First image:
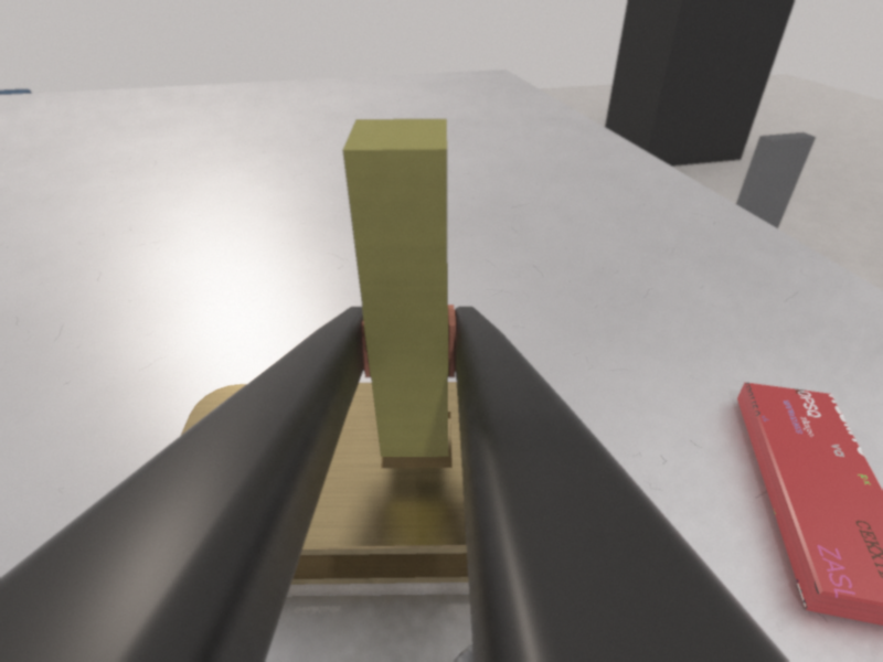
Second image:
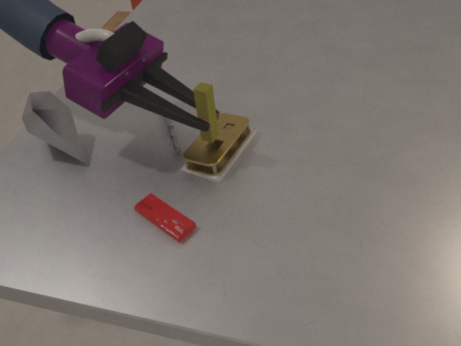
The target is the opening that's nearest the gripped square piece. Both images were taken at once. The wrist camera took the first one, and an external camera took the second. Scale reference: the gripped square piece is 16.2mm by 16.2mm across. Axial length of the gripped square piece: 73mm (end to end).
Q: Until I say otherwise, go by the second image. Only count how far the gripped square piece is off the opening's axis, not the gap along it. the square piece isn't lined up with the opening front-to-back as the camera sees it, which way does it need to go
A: forward, toward the camera
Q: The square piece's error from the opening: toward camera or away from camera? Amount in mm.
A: Away from camera, 2.9 mm.
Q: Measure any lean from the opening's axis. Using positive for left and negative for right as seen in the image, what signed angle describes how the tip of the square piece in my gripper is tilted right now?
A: 4°
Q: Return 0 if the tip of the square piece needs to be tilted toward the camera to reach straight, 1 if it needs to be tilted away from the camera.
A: 0
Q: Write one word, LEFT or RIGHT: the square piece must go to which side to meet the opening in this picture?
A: RIGHT
